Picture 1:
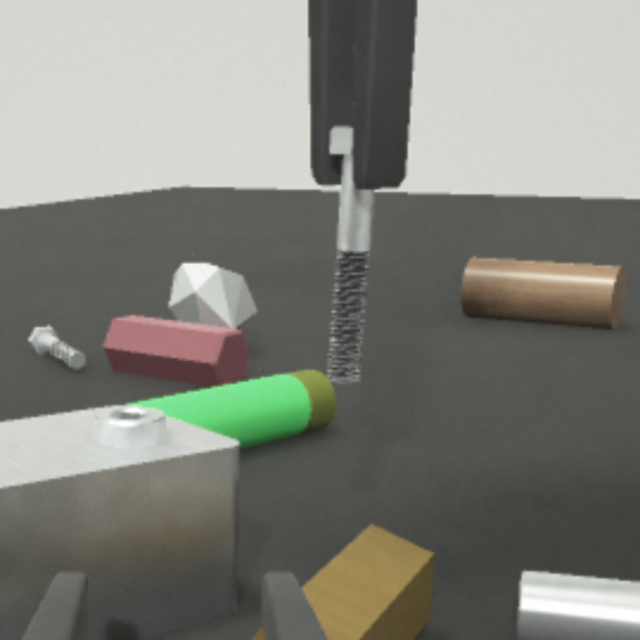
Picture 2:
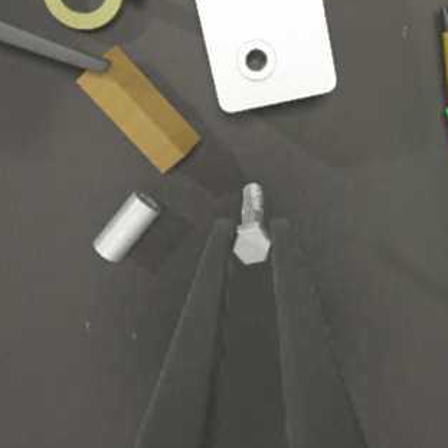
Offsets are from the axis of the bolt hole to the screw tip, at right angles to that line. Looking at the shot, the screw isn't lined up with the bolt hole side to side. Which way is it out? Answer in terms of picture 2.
Left

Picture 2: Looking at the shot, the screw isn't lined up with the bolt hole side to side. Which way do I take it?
Right

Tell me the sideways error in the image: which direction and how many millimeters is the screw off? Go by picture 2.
Left, 1 mm

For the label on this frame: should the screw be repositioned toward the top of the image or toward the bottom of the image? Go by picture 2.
Top

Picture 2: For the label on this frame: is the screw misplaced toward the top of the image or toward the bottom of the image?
Bottom

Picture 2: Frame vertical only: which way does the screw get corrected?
Toward the top

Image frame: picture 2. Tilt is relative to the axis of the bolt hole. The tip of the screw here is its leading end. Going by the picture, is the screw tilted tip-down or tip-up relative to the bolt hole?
tip-up
